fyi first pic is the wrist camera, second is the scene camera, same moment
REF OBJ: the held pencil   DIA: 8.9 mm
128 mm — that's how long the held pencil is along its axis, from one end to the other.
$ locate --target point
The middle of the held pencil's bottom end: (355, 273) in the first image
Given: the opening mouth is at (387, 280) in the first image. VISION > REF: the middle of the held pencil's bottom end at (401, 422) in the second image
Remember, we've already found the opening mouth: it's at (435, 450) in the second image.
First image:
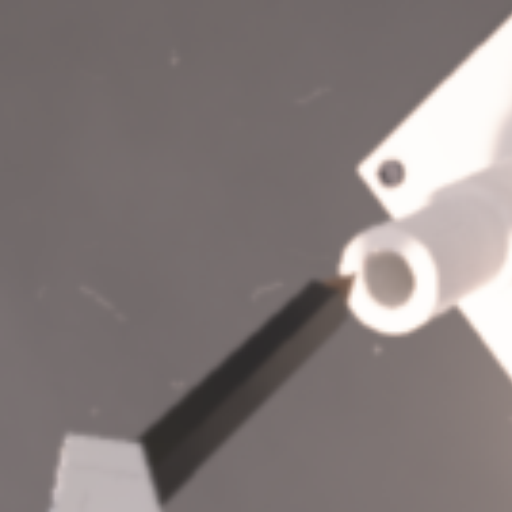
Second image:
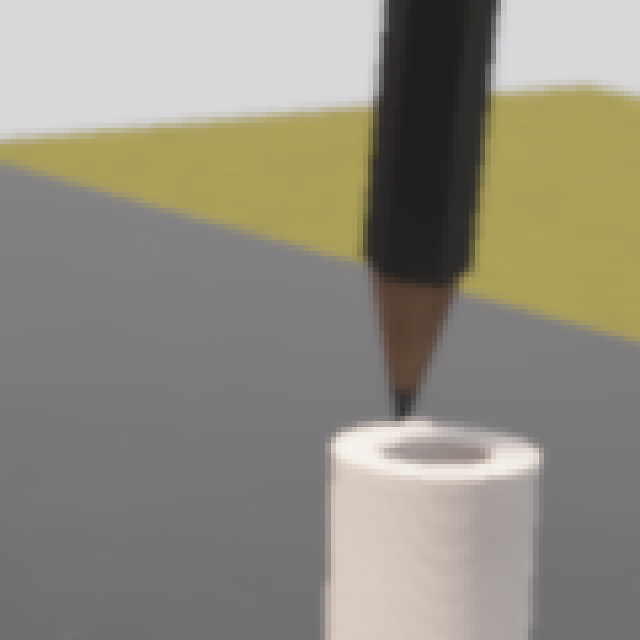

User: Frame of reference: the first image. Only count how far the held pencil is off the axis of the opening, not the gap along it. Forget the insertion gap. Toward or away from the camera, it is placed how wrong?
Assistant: Too far away from the camera
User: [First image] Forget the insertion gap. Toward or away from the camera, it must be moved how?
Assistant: Toward the camera
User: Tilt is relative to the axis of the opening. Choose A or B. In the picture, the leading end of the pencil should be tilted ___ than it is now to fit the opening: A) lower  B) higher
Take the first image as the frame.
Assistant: A
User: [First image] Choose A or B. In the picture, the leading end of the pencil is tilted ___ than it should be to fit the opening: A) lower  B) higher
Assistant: B
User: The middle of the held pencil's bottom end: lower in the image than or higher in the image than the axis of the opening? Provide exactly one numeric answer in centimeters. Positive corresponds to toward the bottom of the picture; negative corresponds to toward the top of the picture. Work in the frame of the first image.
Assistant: -0.31
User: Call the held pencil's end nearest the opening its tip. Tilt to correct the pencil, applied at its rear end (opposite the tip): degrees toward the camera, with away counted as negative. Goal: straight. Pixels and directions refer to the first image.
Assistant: -7°
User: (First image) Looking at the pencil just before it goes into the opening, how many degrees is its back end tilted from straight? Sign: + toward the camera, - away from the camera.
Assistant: +7°
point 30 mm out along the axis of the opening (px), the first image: (272, 337)
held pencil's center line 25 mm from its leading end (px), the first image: (288, 337)
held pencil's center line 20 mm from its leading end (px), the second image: (424, 186)
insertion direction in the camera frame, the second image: [-0.06, 0.90, 0.44]
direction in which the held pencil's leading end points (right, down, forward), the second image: [-0.12, 0.79, 0.60]
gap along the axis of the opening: 0.11 cm
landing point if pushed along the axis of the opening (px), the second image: (400, 436)
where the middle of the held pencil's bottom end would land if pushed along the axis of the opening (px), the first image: (359, 272)
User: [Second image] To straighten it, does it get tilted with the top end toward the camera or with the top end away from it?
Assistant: Top away
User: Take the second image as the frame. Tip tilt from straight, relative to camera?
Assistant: 11° away from the camera.
